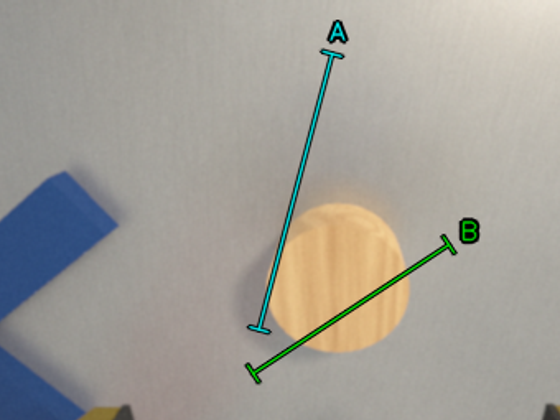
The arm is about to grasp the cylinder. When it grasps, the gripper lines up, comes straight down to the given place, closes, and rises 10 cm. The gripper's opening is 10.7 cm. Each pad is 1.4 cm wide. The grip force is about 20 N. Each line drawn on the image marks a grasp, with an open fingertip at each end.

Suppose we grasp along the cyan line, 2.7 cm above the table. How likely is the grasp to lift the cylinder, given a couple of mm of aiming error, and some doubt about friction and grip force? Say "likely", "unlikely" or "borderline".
unlikely
